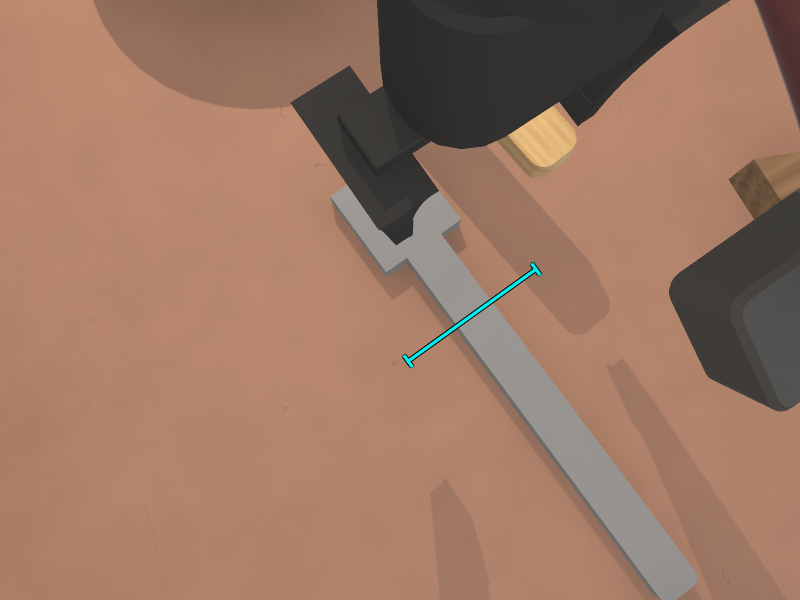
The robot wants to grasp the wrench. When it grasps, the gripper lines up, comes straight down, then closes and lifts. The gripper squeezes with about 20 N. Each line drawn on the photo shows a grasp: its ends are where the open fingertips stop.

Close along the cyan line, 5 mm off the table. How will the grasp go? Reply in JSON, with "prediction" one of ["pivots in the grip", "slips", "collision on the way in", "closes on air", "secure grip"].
{"prediction": "secure grip"}

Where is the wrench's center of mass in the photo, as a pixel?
[502, 354]
